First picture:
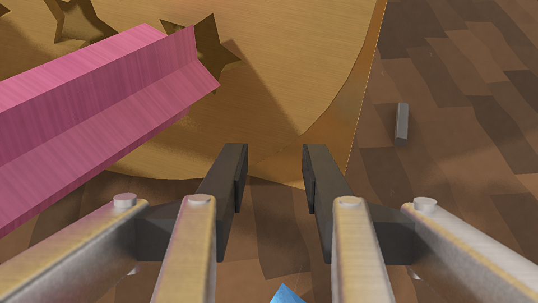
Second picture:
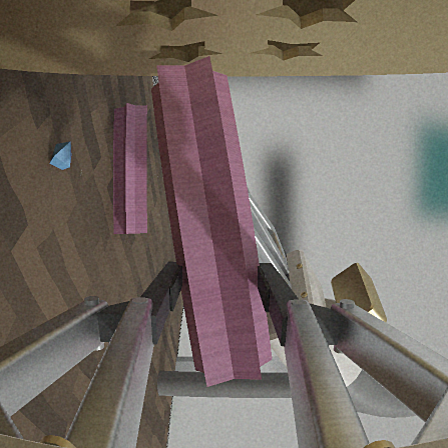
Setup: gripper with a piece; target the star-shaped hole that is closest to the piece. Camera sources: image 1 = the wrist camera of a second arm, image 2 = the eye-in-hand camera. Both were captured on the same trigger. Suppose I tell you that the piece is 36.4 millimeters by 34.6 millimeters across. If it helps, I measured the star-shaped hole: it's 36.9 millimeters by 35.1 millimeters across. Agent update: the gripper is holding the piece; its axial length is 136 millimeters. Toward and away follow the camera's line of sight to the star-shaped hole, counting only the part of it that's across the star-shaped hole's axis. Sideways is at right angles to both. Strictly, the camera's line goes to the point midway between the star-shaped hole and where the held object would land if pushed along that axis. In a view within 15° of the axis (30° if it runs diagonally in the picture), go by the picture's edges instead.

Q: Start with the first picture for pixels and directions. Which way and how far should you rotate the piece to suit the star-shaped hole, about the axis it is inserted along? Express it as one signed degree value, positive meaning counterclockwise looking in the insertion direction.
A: +2°
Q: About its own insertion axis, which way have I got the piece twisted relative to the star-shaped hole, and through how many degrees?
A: Clockwise, through 2 degrees.
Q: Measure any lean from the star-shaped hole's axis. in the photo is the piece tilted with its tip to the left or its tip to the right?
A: right
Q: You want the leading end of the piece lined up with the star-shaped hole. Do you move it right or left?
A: right
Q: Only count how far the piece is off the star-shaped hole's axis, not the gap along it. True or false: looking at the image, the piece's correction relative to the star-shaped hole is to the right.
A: True
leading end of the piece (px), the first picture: (177, 65)
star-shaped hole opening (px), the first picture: (199, 53)
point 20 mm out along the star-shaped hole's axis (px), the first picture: (177, 82)
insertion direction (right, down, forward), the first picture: [0.29, -0.66, 0.70]
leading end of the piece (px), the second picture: (187, 76)
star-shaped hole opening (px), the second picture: (183, 52)
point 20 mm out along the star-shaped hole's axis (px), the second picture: (184, 91)
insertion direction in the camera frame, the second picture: [-0.03, -0.94, -0.33]
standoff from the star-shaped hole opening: 12.9 mm
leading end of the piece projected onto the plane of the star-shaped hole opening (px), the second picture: (186, 50)
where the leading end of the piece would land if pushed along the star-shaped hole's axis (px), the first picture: (191, 47)
